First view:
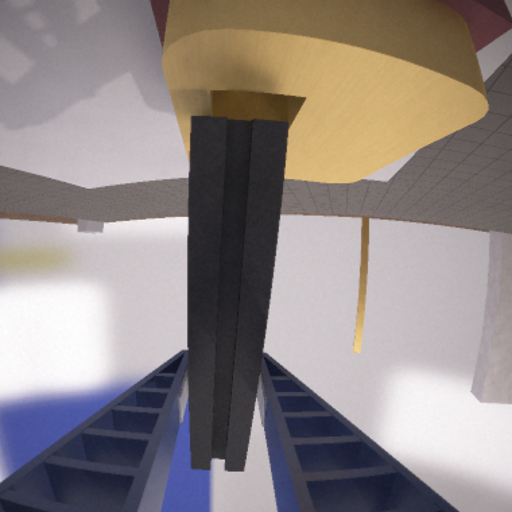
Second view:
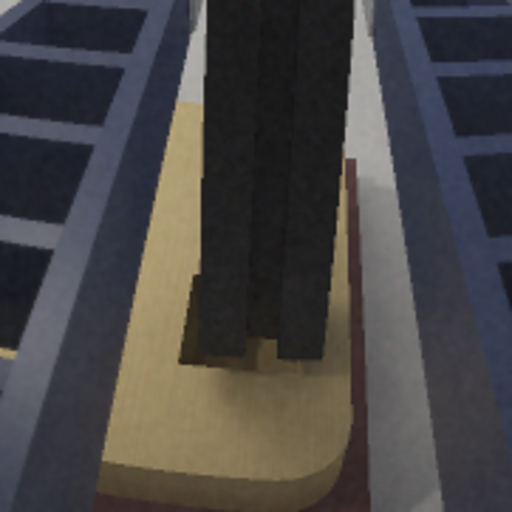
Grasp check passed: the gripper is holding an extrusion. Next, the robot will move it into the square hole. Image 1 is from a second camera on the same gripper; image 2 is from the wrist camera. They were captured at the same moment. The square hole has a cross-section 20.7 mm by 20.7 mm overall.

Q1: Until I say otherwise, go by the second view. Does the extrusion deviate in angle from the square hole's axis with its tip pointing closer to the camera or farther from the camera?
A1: closer
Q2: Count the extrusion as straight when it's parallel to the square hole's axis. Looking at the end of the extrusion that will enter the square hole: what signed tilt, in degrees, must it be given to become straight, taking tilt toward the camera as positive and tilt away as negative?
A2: -20°
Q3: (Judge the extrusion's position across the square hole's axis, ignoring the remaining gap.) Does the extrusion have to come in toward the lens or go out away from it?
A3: out
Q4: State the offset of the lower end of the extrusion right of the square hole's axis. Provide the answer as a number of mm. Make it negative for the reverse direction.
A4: 3.5
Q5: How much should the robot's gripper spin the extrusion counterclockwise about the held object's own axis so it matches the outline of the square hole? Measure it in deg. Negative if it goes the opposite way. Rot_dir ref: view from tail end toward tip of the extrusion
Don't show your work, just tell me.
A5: -2
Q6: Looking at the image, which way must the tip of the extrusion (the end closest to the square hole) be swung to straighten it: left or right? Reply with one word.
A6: right
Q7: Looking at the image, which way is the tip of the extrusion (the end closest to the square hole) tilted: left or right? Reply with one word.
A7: left
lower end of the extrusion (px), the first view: (239, 121)
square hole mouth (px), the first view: (254, 112)
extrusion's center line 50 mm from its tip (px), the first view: (227, 310)
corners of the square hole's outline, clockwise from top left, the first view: (210, 89), (307, 97), (287, 131), (211, 126)
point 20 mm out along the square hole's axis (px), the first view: (253, 188)
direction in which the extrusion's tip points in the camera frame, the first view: [0.05, -0.86, -0.51]
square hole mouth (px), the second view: (242, 322)
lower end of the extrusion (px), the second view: (262, 323)
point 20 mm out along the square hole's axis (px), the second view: (240, 263)
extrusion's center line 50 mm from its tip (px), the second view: (277, 68)
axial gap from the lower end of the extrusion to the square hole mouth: 3.9 mm
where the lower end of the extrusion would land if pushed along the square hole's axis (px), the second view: (262, 333)
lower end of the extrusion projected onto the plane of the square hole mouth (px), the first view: (239, 107)
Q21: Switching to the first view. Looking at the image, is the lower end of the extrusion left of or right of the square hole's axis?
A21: left
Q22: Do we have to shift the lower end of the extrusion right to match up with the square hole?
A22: yes
